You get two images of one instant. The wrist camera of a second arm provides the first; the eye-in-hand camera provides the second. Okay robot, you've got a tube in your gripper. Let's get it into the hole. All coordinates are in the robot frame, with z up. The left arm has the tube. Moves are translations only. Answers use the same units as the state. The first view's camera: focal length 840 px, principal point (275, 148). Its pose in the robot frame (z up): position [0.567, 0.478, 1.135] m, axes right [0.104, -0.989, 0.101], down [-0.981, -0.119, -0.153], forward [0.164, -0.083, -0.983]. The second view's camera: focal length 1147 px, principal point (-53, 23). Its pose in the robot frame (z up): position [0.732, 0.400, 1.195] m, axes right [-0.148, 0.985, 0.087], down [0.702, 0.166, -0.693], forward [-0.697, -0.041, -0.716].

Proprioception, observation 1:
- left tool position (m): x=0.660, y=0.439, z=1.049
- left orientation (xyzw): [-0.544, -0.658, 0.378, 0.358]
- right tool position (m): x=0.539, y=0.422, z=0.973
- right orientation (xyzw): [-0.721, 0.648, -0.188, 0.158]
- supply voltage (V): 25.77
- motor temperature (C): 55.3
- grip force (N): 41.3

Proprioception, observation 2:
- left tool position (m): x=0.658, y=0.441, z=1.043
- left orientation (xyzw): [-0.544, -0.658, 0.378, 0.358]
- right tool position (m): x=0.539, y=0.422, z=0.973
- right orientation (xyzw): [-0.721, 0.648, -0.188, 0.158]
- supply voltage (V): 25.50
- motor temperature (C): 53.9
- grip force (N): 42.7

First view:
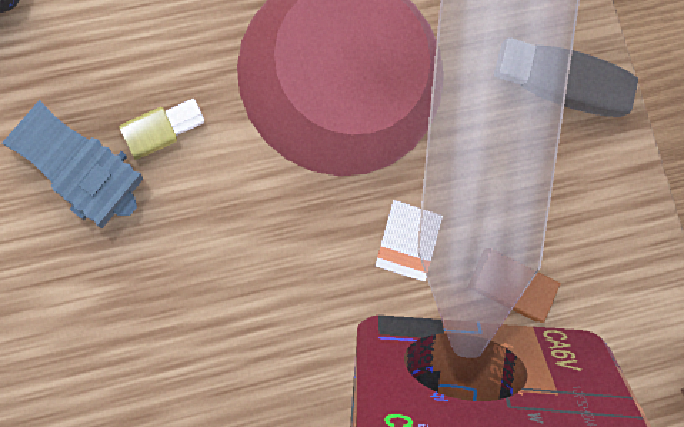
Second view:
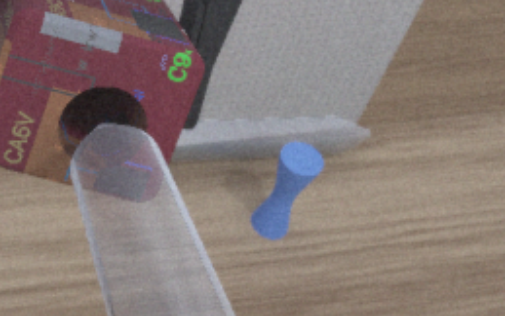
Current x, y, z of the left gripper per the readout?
x=0.658, y=0.441, z=1.043
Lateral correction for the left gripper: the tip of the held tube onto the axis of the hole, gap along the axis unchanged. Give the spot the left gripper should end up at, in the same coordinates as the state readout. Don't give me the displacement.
x=0.658, y=0.441, z=1.043
